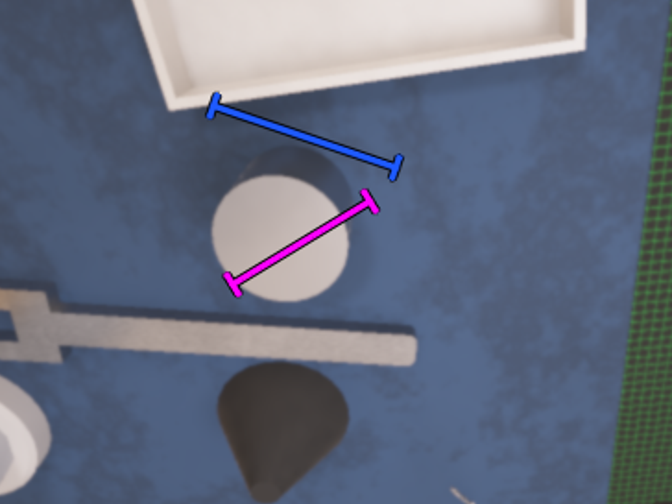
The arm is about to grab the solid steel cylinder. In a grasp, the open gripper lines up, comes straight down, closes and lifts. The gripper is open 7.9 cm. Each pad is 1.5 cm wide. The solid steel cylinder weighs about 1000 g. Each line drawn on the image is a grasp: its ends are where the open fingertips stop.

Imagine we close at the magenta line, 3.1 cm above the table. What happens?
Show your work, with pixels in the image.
Open fingertips: (232, 284) and (369, 201)
Way in: clear.
The fingers overlap it by 1.8 cm from their tips.
Width at the pads: 5.7 cm
Once gripped, the pads press on it about 5° from head-on.
Weight: about 1000 g
Center of mass: (288, 221), 1.0 cm horizontally from the middle of where it's gripped
The pads can hold that.
Answer: It's held firmly, and lifts cleanly.
